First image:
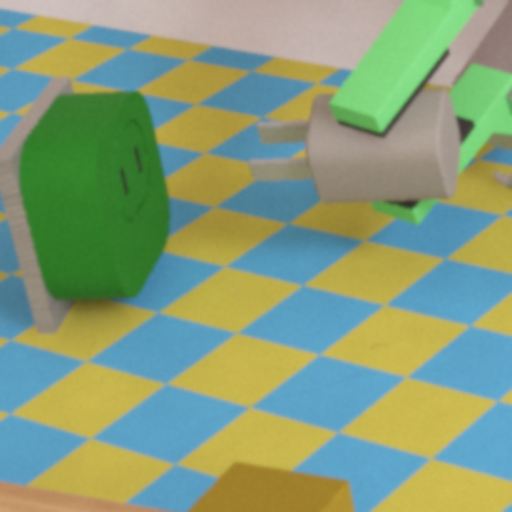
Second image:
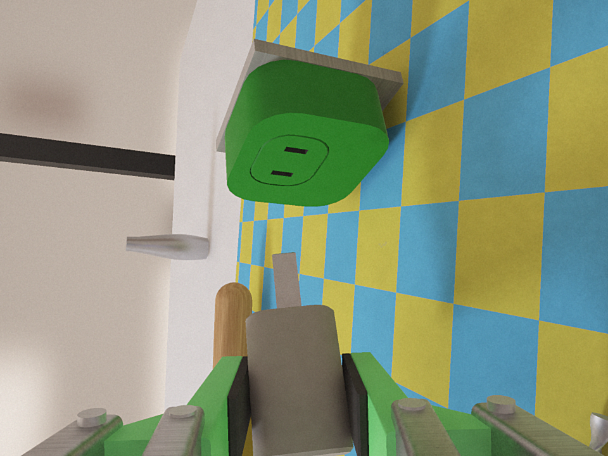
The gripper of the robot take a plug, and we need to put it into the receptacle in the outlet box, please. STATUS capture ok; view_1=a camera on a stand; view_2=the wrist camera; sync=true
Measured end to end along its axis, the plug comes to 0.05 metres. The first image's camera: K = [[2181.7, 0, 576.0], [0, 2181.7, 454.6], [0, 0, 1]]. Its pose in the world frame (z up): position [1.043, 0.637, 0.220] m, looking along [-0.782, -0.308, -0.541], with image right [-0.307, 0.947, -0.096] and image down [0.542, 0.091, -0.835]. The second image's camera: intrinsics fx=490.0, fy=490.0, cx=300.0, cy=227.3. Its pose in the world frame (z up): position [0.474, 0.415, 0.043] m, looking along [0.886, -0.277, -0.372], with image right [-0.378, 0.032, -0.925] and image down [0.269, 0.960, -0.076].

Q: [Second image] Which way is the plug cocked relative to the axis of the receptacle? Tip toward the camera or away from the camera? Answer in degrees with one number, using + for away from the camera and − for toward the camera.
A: 0
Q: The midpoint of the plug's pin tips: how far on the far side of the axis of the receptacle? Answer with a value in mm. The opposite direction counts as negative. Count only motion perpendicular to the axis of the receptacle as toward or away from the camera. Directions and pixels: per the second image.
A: -0.3
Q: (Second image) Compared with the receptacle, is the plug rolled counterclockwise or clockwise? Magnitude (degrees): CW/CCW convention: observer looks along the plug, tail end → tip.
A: 21 degrees counterclockwise
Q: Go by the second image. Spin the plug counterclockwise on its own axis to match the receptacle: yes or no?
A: No
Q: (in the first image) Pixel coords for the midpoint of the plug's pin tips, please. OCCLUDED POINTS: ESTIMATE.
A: [255, 151]
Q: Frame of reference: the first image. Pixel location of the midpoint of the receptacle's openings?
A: [131, 170]
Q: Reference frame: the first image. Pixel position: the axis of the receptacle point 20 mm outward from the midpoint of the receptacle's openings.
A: [207, 167]
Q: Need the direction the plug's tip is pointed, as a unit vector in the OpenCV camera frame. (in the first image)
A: [-0.99, 0.02, 0.14]
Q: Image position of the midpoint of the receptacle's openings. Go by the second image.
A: [288, 162]
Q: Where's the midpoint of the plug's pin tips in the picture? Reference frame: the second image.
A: [284, 262]
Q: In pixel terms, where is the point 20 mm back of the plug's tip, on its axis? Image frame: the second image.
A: [291, 333]
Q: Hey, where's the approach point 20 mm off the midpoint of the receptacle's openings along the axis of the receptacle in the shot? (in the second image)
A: [295, 218]
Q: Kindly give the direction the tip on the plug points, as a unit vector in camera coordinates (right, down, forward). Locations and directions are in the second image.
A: [-0.11, -0.89, 0.45]
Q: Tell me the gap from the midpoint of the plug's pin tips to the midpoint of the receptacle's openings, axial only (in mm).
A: 33.6
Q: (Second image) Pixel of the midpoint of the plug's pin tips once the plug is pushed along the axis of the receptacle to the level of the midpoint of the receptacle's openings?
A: [274, 163]
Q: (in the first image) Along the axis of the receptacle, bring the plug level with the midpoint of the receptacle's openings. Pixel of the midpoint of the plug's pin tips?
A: [126, 157]
